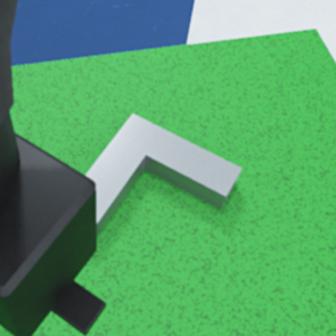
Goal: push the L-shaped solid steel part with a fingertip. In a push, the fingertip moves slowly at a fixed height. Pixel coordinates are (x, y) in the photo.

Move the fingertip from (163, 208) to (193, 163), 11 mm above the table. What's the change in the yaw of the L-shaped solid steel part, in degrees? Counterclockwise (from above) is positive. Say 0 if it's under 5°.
21
